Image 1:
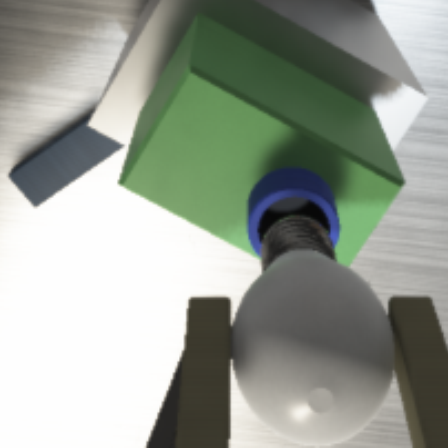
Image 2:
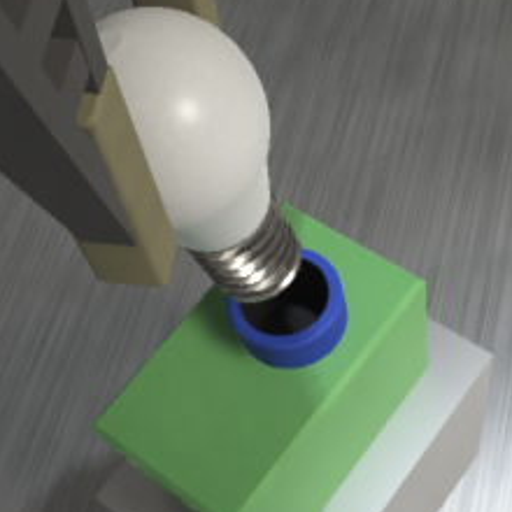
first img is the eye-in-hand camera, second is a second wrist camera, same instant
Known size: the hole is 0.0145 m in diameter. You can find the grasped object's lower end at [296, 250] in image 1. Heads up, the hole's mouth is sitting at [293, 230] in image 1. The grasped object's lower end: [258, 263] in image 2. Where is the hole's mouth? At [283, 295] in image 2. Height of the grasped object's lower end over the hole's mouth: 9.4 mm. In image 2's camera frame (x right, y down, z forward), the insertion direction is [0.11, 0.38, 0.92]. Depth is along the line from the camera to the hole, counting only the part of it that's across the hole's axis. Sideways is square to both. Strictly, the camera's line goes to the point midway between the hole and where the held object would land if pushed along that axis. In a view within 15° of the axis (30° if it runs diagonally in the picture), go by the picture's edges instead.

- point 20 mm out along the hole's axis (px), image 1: [302, 299]
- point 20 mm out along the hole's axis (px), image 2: [255, 220]
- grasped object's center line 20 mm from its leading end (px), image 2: [199, 176]
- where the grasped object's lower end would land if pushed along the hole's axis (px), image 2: [271, 295]
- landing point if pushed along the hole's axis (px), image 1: [293, 221]
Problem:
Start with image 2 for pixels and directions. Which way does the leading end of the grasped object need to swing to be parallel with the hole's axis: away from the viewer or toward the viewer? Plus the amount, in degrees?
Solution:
4° away
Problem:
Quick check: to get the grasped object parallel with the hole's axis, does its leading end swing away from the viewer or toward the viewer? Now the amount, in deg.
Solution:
4° away
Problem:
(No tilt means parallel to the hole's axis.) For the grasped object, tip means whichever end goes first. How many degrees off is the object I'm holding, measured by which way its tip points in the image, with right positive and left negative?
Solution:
8°
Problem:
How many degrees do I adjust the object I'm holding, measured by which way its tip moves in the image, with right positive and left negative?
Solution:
-8°
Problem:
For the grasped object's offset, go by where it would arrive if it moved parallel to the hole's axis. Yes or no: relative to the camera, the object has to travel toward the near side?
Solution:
Yes
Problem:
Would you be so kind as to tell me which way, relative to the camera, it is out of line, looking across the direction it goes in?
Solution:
Away from the camera
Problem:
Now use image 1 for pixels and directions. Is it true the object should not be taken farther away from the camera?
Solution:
No
